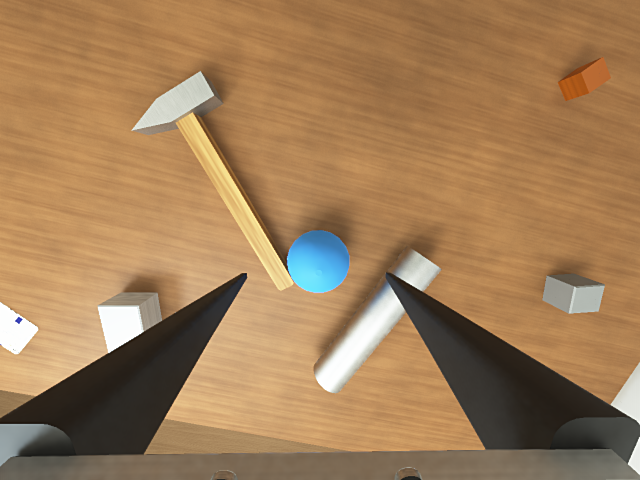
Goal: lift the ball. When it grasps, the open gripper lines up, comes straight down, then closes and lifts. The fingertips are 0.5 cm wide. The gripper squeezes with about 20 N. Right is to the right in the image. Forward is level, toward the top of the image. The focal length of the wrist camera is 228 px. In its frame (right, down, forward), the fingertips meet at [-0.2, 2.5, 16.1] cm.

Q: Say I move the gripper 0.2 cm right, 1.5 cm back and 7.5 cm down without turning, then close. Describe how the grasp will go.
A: It's held firmly, and lifts cleanly.

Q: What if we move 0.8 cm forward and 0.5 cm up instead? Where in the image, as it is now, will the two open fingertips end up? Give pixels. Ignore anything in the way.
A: [244, 267] and [388, 267]

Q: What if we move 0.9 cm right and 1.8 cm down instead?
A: [266, 266] and [390, 266]
